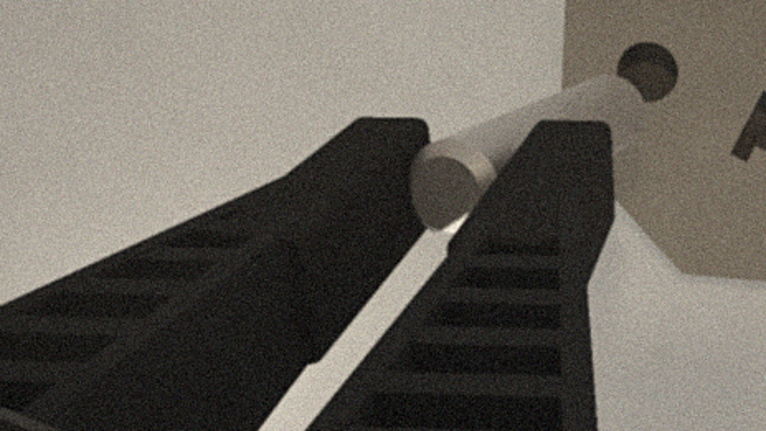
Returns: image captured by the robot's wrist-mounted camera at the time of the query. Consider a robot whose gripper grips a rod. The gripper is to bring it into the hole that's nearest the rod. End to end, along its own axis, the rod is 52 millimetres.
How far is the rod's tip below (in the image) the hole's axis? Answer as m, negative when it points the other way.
-0.0012
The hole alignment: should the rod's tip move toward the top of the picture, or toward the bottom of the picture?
down
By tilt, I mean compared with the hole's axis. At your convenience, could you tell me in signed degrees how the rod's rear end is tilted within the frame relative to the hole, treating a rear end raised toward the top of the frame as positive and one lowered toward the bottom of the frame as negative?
+2°
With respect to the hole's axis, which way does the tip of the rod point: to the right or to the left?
right
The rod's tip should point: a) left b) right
a
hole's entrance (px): [647, 72]
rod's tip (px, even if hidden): [614, 110]
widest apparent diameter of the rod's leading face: 55 px
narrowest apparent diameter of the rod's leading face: 50 px
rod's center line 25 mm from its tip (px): [548, 143]
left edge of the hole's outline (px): [616, 71]
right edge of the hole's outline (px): [678, 72]
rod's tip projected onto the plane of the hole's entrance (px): [647, 66]
